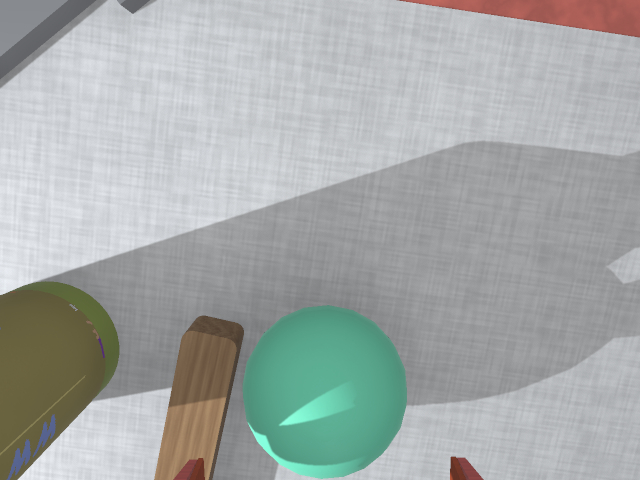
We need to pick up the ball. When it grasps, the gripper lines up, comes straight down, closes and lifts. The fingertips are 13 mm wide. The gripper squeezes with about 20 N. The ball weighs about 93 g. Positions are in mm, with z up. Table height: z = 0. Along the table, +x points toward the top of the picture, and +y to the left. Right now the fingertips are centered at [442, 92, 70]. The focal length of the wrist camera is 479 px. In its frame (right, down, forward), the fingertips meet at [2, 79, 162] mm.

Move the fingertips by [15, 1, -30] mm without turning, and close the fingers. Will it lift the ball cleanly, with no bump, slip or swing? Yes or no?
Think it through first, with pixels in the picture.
Open fingertips: [220, 389] and [430, 388]
Their height above the table: 40 mm
Way in: clear.
The fingers overlap it by 27 mm from their tips.
Width at the pads: 64 mm
Once gripped, the pads press on it about 10° from head-on.
Weight: about 93 g
Center of mass: [324, 387], 3 mm horizontally from the middle of where it's gripped
The pads can hold that.
Answer: Yes

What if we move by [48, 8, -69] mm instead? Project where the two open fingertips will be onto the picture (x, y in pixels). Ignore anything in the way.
[218, 284] and [397, 282]

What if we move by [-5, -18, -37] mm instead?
[269, 427] and [468, 425]

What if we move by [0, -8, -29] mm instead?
[243, 427] and [451, 425]

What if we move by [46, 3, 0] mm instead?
[189, 345] and [447, 343]
